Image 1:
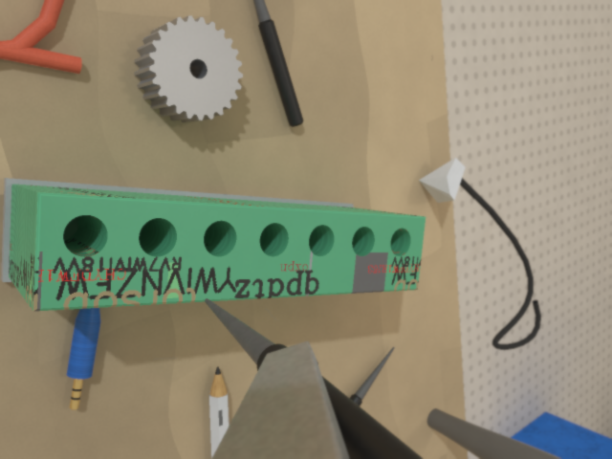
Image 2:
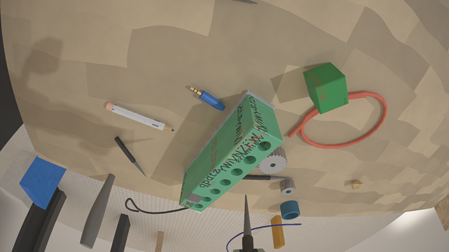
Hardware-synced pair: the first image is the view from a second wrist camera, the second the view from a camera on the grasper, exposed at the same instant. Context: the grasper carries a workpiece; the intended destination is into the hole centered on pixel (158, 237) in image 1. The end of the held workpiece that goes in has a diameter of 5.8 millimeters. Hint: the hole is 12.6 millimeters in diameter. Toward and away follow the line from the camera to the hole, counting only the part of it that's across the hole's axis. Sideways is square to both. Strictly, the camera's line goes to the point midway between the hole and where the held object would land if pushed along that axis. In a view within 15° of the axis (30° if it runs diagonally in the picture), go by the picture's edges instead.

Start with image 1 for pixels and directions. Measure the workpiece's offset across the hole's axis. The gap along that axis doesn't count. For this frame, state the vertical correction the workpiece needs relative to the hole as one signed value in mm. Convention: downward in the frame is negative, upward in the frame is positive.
+10.9 mm

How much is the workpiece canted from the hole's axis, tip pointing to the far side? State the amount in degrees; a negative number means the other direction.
3

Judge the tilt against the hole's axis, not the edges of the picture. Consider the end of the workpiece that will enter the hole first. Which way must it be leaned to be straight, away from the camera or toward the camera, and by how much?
Toward the camera, 3°

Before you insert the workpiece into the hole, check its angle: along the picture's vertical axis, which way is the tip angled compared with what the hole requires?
Up

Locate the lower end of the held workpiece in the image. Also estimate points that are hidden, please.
[206, 300]

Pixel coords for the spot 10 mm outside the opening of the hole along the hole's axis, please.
[169, 241]

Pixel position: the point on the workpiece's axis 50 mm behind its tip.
[305, 389]

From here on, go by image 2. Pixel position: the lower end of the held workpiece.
[245, 195]

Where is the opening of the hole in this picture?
[249, 160]

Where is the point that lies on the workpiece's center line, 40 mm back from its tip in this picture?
[247, 240]

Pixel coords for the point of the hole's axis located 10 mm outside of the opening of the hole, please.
[250, 168]

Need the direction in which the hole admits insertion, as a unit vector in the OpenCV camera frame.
[0.00, -0.62, 0.78]

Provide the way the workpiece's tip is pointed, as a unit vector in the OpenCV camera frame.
[0.03, -0.52, 0.85]

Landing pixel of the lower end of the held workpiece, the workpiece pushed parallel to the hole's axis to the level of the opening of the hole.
[242, 154]

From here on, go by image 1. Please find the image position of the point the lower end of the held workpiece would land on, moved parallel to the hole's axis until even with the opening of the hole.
[146, 269]

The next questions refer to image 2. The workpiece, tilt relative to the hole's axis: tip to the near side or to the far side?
far side
